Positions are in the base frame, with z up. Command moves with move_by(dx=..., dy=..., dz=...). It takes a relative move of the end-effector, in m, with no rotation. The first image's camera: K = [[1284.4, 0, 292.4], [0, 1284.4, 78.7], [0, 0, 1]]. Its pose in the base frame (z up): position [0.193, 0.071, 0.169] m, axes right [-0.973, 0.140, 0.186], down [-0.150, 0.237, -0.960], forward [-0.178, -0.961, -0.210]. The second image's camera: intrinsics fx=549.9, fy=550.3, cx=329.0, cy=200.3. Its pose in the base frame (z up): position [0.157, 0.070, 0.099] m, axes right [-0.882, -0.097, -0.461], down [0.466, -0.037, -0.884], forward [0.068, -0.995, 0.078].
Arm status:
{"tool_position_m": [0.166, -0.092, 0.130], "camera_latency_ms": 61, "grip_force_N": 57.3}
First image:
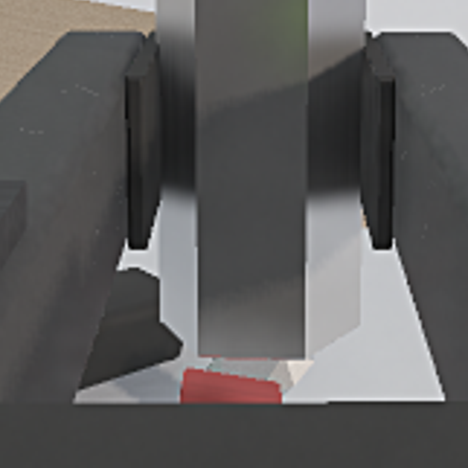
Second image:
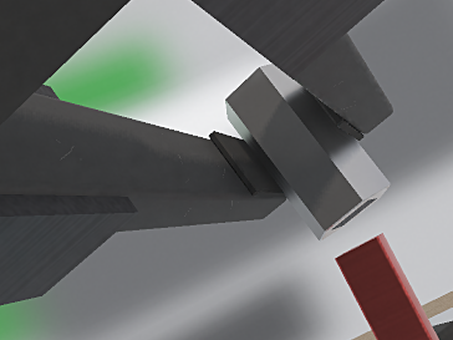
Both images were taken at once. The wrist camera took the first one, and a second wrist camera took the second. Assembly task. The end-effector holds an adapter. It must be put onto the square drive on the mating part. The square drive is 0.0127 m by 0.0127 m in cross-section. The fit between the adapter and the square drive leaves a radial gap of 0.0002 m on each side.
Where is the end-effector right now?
[0.166, -0.092, 0.130]

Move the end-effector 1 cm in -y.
move_by(dx=0.000, dy=-0.010, dz=0.000)

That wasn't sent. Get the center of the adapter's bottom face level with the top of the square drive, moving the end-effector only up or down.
move_by(dx=0.000, dy=0.000, dz=-0.008)
